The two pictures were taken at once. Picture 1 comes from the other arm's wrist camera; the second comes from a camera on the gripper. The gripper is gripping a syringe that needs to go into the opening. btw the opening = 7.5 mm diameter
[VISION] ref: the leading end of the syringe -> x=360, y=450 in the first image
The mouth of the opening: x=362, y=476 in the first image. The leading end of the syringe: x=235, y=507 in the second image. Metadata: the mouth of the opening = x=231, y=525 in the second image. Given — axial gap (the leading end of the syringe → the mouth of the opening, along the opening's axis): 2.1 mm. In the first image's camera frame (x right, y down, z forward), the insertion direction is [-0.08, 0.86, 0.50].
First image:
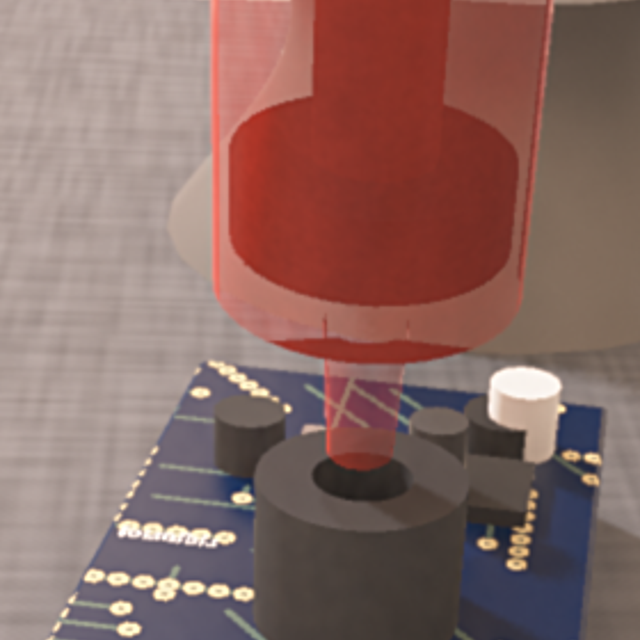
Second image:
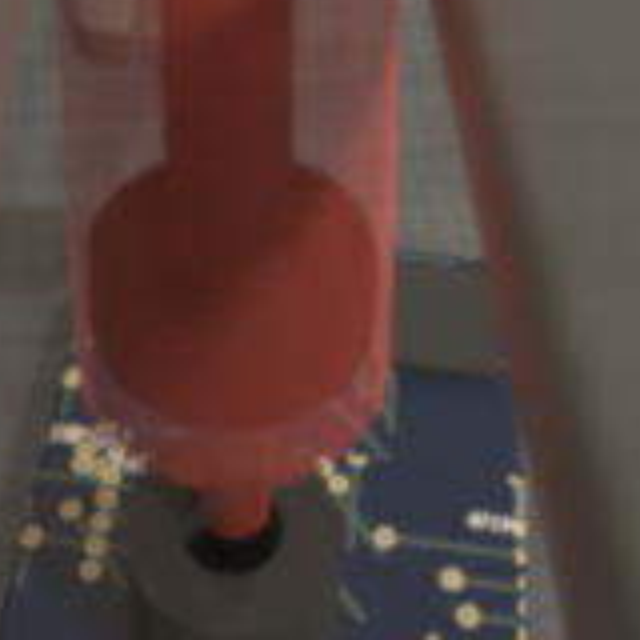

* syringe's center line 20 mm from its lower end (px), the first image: x=372, y=202
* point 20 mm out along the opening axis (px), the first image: x=376, y=219
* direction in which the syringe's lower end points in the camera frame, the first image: [-0.08, 0.80, 0.60]
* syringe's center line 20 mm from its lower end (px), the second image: x=231, y=286
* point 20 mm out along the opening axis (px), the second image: x=227, y=334
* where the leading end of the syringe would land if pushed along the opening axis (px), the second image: x=235, y=526
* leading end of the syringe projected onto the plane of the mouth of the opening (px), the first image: x=358, y=476
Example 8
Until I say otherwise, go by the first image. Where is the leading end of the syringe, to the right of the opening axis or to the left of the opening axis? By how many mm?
0.3 mm left
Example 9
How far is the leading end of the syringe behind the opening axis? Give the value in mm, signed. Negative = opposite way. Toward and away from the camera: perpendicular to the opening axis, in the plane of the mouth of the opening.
+0.1
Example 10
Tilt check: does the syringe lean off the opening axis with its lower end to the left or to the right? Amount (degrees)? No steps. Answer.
0°
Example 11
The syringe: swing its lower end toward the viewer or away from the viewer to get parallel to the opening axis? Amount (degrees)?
6° toward
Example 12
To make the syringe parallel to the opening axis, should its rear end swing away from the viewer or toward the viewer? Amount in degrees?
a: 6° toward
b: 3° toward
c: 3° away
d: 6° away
d
